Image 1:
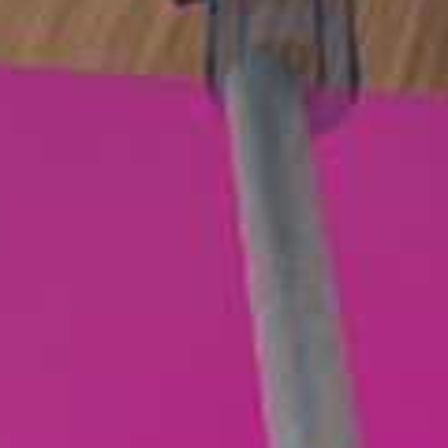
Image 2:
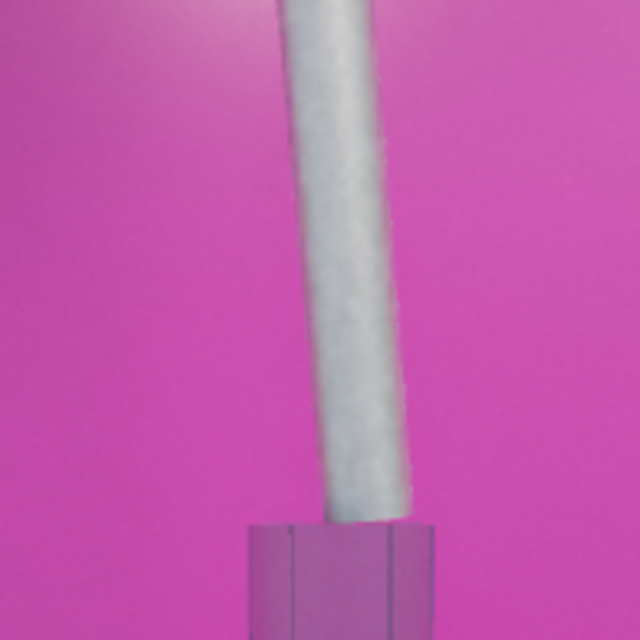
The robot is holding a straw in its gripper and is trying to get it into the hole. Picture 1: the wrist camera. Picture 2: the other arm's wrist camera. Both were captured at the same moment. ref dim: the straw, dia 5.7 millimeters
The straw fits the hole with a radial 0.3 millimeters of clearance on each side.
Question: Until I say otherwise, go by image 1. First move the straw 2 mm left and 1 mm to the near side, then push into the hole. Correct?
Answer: Not yet. That move goes the wrong way. Swing the straw's rear end 4° left and 5° to the far side, pivoting on its tip. Move the straw 2 mm right and 1 mm to the near side. Then push it straight in.
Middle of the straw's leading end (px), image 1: (262, 87)
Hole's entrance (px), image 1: (283, 77)
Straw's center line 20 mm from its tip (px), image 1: (283, 231)
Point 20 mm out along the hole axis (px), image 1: (287, 242)
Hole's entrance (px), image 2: (341, 524)
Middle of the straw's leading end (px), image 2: (368, 517)
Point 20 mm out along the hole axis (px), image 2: (340, 191)
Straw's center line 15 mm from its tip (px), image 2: (347, 269)
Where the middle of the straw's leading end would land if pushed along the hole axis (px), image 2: (368, 524)
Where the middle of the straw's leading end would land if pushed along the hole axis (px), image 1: (262, 84)
